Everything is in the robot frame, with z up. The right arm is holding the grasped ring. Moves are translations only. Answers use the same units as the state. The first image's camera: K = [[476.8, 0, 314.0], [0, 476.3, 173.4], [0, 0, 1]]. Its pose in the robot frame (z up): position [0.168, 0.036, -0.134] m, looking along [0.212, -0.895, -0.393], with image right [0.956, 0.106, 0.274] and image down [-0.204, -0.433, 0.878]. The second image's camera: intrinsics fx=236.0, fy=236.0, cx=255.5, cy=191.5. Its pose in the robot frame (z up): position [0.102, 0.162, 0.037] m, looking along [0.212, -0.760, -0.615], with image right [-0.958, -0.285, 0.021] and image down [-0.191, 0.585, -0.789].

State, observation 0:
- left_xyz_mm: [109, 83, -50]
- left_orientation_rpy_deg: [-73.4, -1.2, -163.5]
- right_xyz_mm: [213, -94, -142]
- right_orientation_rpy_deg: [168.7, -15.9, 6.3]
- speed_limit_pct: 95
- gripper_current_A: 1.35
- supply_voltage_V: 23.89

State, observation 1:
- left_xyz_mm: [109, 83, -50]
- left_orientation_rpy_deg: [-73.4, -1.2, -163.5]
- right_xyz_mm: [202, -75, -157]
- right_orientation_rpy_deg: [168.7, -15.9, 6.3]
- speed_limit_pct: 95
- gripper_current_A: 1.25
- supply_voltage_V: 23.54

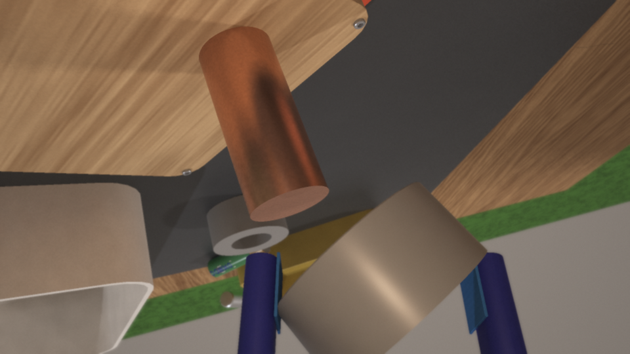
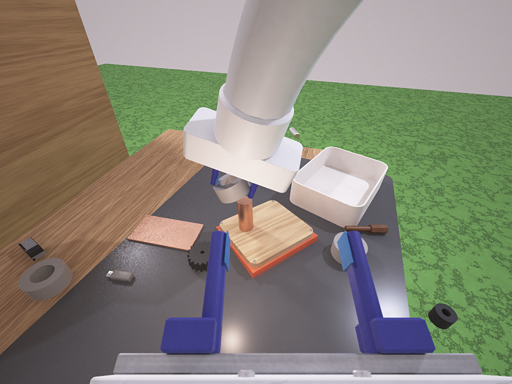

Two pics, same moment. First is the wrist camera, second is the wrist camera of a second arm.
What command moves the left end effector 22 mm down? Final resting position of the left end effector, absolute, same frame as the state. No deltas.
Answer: [109, 83, -72]
